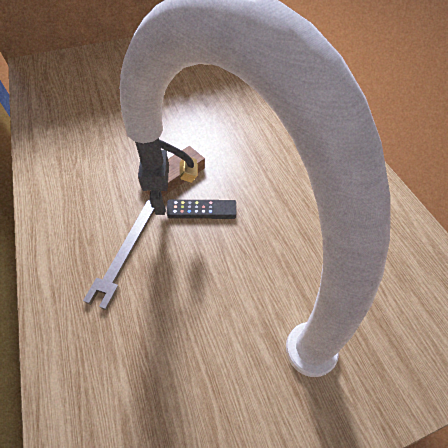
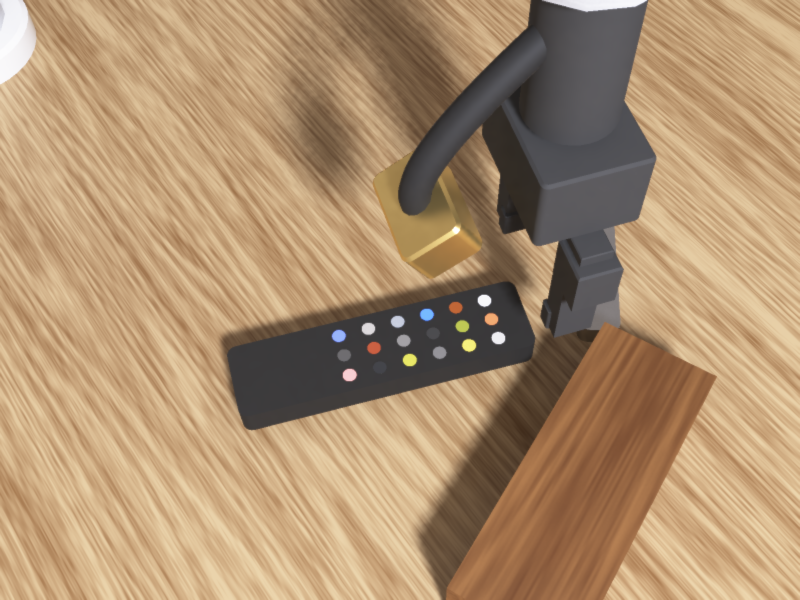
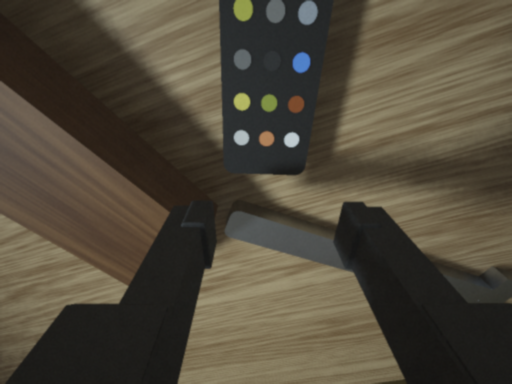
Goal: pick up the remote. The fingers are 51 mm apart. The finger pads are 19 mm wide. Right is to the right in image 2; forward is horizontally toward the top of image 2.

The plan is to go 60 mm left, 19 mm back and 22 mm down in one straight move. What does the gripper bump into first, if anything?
Nothing
